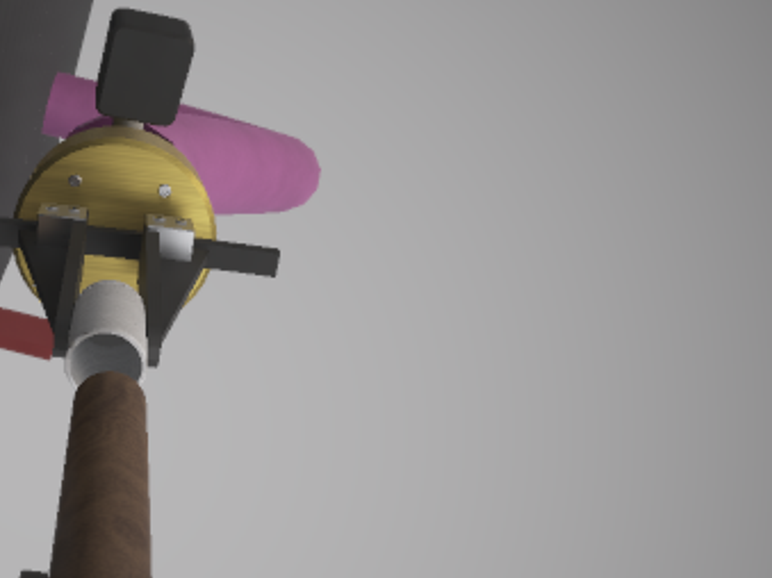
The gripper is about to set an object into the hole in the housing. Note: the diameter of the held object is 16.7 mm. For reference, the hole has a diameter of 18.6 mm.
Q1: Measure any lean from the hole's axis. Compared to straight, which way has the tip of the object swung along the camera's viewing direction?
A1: Away from the camera
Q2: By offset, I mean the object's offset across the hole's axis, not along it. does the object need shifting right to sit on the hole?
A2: no
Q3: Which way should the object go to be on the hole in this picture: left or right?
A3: left
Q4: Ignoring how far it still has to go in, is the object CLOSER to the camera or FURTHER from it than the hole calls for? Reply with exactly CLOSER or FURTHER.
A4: CLOSER
